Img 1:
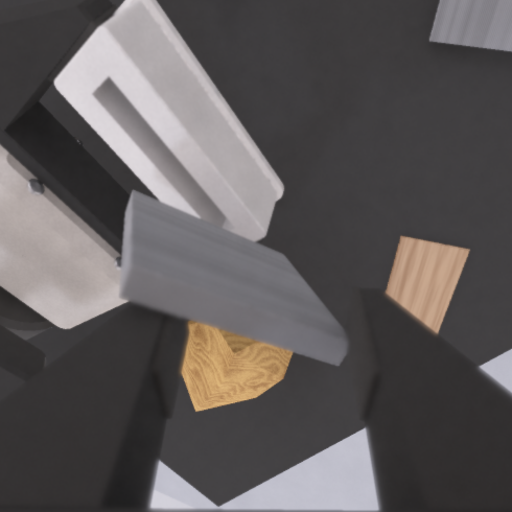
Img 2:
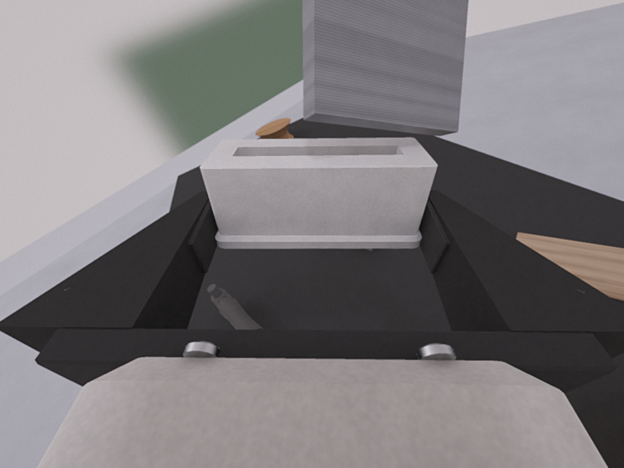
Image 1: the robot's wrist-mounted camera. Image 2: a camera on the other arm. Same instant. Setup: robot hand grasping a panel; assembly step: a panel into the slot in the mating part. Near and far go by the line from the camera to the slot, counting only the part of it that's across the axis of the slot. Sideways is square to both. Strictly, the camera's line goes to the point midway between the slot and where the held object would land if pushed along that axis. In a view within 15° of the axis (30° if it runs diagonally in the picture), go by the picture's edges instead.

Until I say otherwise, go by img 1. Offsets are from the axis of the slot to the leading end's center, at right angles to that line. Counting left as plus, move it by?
16 mm
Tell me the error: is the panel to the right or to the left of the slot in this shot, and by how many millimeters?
To the right, 16 millimeters
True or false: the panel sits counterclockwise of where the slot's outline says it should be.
True.
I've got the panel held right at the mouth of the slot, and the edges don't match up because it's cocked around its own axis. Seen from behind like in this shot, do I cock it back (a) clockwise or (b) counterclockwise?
a
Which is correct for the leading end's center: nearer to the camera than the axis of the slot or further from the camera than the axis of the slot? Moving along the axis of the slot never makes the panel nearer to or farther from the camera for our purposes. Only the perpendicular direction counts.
further
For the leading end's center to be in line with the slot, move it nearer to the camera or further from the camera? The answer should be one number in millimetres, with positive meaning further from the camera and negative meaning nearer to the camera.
-7
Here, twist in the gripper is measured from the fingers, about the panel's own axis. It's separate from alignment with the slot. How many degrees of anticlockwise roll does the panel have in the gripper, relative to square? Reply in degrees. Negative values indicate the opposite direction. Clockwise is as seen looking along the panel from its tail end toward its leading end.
-26.4
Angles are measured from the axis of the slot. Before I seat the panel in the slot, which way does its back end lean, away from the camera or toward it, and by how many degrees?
Toward the camera, by 27.5 degrees.
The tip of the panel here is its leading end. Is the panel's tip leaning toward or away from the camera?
It's leaning away from the camera.
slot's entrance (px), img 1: (170, 167)
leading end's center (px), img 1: (210, 234)
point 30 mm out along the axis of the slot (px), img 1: (128, 237)
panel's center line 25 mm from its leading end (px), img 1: (225, 268)
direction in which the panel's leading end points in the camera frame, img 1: [-0.25, -0.55, 0.79]
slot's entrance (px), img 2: (317, 150)
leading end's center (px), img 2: (388, 127)
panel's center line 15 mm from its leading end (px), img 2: (390, 62)
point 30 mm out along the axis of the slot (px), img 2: (317, 3)
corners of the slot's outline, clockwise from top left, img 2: (238, 147), (397, 145), (404, 154), (232, 156)
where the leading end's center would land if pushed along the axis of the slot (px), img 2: (384, 150)
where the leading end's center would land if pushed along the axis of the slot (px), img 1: (215, 221)
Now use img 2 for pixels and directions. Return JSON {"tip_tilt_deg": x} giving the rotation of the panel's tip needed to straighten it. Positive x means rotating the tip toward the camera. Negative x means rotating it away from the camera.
{"tip_tilt_deg": -29.3}
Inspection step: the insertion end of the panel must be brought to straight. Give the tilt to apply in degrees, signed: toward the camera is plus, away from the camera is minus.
-29.3°
